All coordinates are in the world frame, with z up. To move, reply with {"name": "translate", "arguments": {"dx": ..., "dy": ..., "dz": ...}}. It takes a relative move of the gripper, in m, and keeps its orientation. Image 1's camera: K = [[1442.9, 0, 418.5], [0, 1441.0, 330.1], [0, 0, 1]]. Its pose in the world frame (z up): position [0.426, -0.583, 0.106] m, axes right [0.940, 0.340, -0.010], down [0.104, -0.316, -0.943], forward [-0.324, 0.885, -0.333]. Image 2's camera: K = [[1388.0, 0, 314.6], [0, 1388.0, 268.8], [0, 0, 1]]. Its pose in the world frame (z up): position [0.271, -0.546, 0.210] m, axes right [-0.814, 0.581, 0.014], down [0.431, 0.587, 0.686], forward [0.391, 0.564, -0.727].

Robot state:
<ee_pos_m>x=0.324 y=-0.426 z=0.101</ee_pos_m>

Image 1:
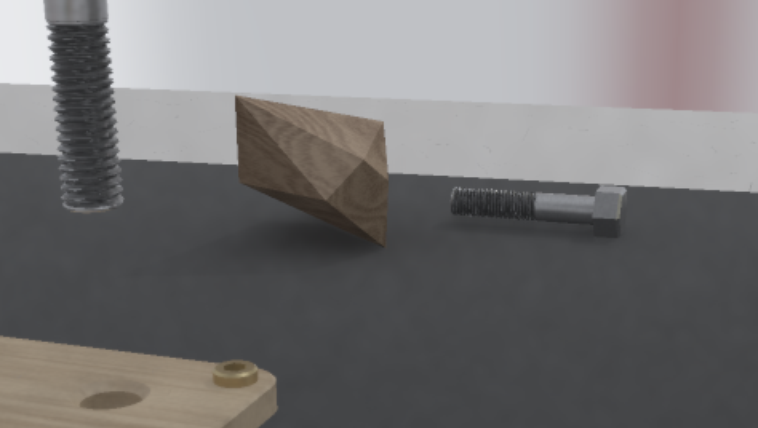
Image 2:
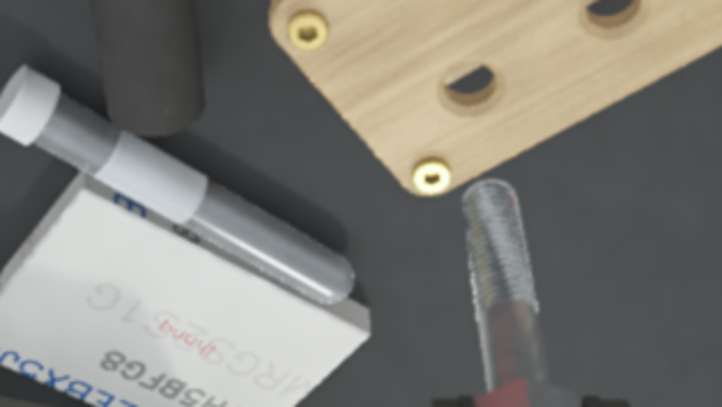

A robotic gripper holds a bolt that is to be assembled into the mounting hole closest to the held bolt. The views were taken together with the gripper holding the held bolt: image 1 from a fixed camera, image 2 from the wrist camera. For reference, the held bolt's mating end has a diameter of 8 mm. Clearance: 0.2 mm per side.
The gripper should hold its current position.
{"name": "translate", "arguments": {"dx": 0.000, "dy": 0.000, "dz": 0.000}}

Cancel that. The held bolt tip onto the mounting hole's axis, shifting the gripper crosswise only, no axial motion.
{"name": "translate", "arguments": {"dx": 0.000, "dy": 0.000, "dz": 0.000}}
